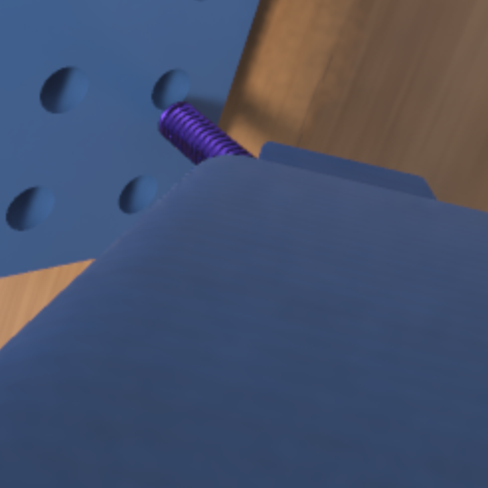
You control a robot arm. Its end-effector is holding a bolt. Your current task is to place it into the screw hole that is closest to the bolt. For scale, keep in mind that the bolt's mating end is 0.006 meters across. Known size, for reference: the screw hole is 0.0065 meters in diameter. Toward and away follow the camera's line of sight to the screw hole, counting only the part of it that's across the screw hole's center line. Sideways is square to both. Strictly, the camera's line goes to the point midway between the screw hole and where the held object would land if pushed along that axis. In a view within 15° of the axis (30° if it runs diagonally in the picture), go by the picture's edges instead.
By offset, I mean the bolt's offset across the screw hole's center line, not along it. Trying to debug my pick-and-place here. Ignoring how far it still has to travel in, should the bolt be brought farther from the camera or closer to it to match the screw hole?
Closer
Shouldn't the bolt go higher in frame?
Yes
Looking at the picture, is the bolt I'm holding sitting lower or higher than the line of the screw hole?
lower
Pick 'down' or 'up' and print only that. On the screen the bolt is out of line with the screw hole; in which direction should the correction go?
up
